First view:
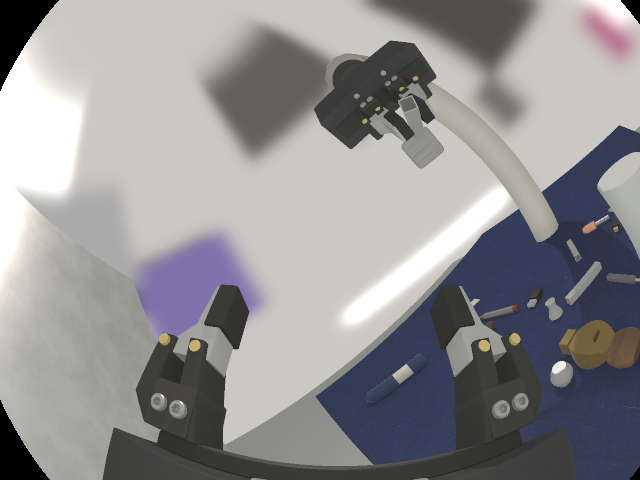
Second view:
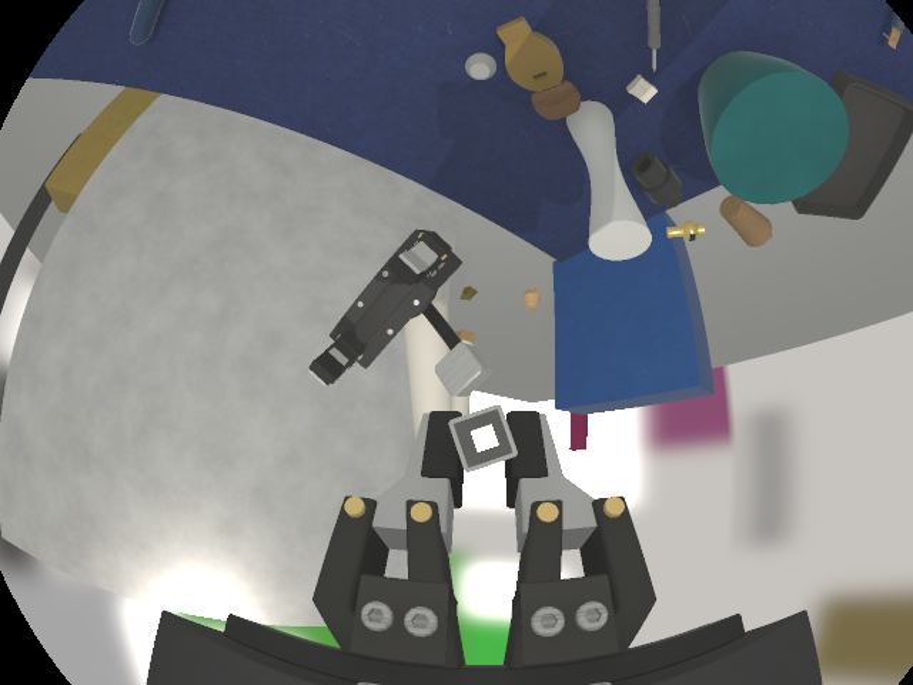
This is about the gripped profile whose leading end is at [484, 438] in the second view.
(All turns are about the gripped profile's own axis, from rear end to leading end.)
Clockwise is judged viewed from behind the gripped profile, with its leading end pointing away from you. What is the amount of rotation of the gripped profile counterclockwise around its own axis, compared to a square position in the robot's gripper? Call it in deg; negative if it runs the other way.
19
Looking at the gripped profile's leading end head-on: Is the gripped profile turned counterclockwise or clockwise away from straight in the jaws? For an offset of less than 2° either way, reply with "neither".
Clockwise
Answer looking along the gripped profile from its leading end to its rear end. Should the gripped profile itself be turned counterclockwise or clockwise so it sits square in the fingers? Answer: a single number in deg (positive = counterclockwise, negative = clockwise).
19
